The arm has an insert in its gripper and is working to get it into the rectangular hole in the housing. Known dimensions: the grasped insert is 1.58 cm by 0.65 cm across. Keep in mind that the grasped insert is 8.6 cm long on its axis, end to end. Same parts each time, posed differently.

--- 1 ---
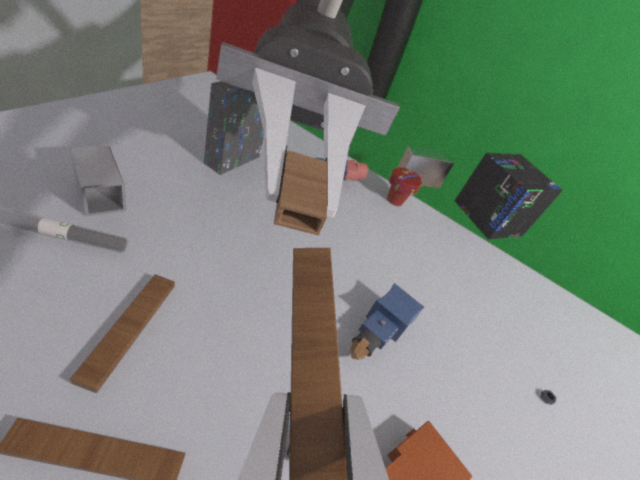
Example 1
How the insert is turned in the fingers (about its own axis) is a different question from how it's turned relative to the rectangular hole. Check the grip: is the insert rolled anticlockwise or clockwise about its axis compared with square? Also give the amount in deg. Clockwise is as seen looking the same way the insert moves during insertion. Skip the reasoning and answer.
Anticlockwise, 1°
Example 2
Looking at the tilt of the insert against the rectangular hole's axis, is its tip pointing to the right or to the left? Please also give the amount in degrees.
Left, 3°
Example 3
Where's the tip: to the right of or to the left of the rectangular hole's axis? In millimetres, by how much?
Right, 5.8 mm
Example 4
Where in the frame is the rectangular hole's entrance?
(300, 220)
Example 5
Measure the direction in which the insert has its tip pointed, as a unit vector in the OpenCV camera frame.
[-0.04, -0.71, 0.70]
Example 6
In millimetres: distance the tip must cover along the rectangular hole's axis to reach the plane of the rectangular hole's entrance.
11.2 mm

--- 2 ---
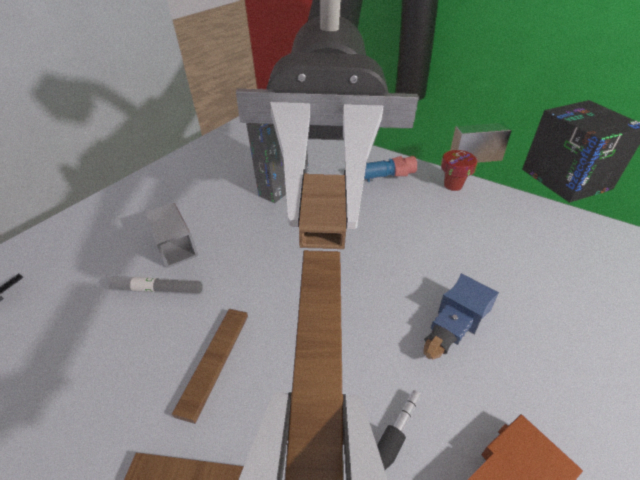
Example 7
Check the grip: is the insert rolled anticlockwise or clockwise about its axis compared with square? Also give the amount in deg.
0°
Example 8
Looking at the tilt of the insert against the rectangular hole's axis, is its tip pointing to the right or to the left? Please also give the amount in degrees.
0°
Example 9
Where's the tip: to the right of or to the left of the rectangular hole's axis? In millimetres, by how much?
0.0 mm
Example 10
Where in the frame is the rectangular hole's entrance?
(322, 239)
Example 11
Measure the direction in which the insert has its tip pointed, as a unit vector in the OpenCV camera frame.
[0.03, -0.69, 0.72]
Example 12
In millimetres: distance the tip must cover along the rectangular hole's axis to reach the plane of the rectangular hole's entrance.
10.0 mm
